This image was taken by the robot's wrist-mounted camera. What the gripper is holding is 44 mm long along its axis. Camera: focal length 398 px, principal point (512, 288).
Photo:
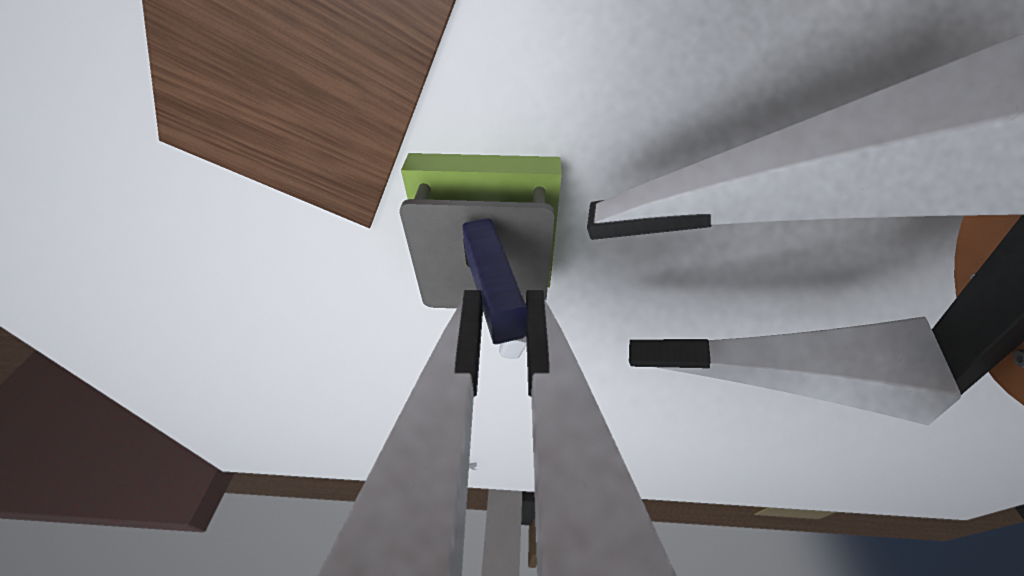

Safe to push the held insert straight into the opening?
No. Swing the held insert's tail end 18 degrees to the left and 4 degrees away from the viewer, pivoting on its tip. Move the held insert 2.0 mm to the right and 10.9 mm away from the viewer. Then guide it straight in.
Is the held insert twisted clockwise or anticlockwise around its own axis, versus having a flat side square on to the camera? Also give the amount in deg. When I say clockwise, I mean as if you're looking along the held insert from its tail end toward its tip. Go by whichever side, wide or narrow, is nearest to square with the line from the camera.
clockwise, 11 degrees
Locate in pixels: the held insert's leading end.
(478, 237)
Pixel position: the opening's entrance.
(481, 252)
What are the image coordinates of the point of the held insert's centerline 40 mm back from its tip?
(506, 317)
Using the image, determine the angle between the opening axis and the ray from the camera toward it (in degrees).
43 degrees
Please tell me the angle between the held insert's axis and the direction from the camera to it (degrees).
41 degrees
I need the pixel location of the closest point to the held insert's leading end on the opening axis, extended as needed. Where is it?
(480, 258)
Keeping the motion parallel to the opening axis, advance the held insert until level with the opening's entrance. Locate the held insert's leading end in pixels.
(479, 231)
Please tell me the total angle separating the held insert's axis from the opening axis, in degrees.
19 degrees
